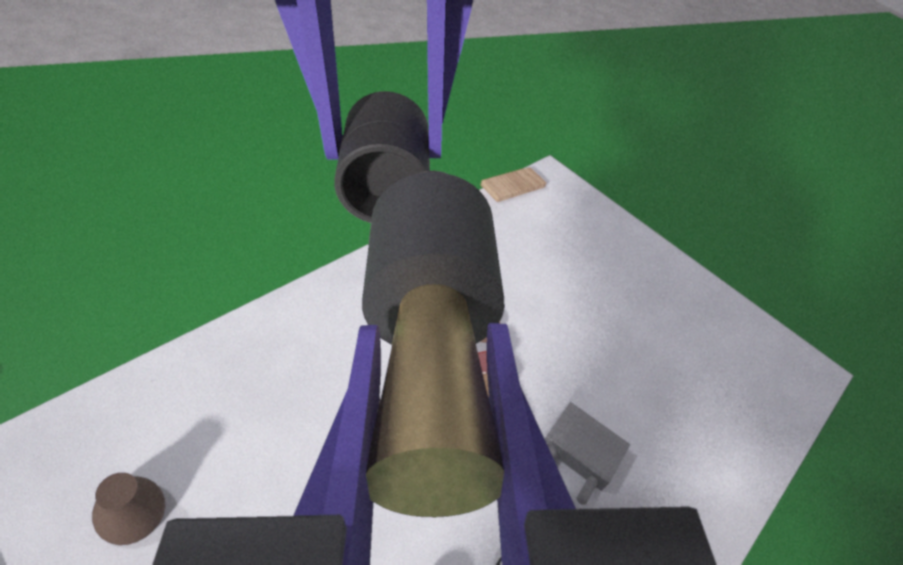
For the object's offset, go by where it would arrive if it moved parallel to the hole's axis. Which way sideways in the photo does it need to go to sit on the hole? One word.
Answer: left
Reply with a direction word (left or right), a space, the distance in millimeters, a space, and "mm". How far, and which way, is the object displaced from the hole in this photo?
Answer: right 10 mm
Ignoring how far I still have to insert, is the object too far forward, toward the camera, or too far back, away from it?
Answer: It's too far back.
